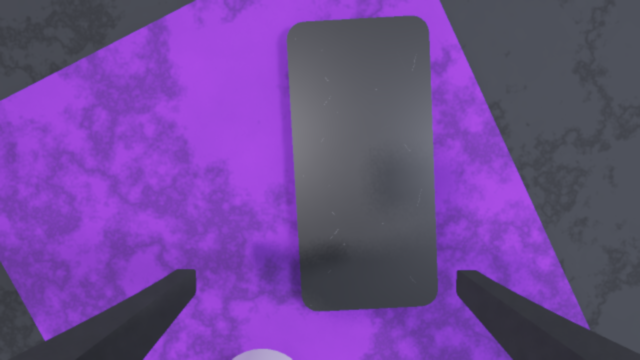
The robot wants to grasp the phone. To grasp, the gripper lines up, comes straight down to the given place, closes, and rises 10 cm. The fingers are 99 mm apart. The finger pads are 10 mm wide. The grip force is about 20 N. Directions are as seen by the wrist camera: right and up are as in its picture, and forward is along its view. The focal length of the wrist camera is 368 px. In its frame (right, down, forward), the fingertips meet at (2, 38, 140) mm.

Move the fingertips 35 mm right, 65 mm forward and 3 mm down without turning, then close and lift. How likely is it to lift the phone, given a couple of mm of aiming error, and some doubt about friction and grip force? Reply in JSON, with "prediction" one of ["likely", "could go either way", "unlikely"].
{"prediction": "unlikely"}
